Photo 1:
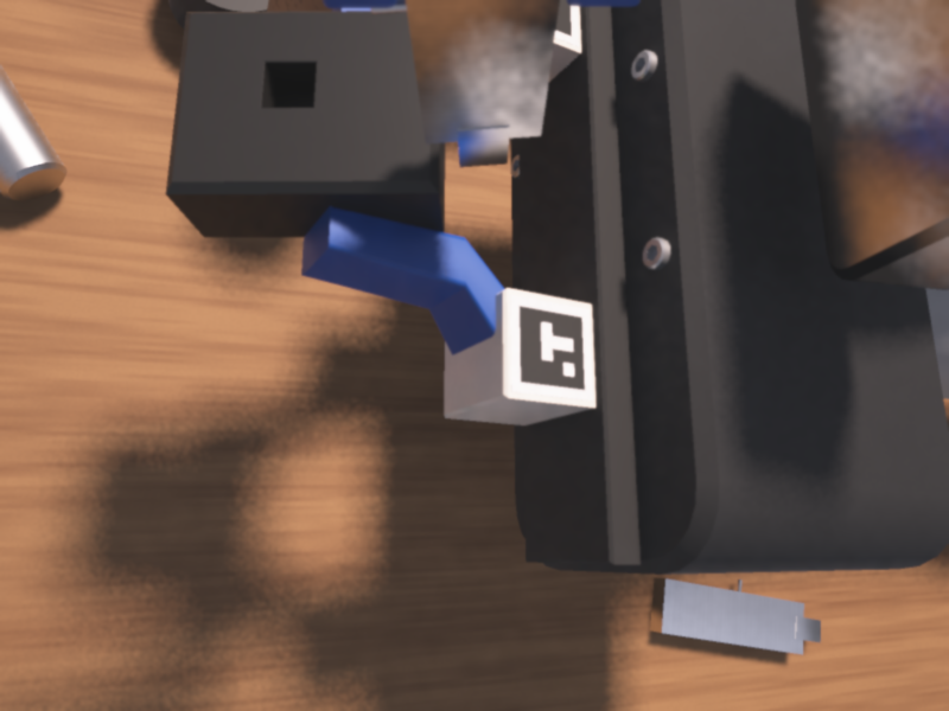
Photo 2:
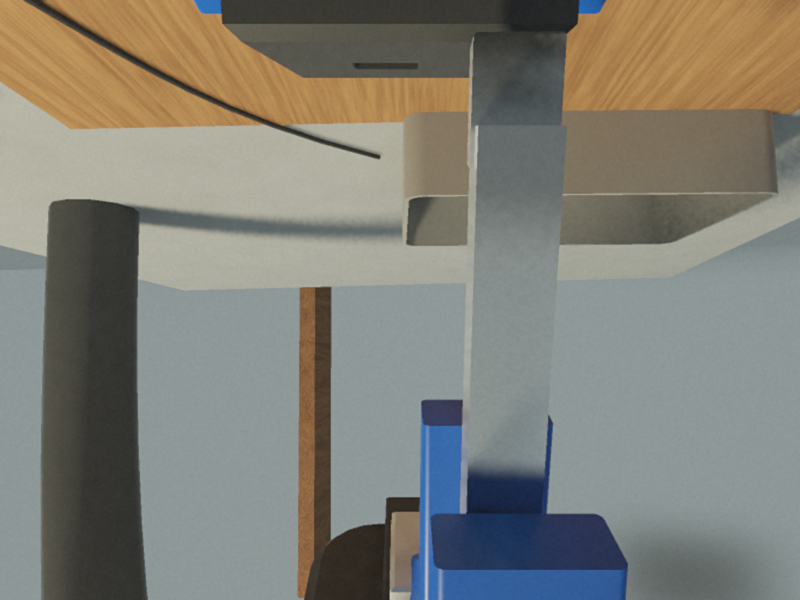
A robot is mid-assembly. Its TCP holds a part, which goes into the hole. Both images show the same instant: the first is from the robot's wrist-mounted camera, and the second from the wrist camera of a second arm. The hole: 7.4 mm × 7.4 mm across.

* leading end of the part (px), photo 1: (481,145)
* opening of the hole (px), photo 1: (288,84)
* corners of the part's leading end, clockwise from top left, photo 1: (456,126), (503,123), (507,165), (459,168)
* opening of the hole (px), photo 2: (386,66)
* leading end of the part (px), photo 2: (515,38)
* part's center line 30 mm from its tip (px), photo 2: (499,408)
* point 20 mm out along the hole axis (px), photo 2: (387,237)
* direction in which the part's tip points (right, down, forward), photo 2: [0.00, -0.97, -0.26]
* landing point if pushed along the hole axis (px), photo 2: (515,28)
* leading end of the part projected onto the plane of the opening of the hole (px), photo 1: (481,148)
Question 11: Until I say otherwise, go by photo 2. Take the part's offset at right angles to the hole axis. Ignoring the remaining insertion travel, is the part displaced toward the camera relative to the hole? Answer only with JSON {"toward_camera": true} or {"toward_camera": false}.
{"toward_camera": true}
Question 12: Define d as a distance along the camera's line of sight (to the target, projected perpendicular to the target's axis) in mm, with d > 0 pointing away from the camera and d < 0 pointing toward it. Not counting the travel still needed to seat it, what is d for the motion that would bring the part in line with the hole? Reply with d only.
26.6
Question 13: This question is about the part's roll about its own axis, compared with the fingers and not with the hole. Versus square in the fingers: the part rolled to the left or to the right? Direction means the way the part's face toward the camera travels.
left
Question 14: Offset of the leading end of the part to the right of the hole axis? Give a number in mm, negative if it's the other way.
11.7
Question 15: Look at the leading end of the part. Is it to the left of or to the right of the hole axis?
right
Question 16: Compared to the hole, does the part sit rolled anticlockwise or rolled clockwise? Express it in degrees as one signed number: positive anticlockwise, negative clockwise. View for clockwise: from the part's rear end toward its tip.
4
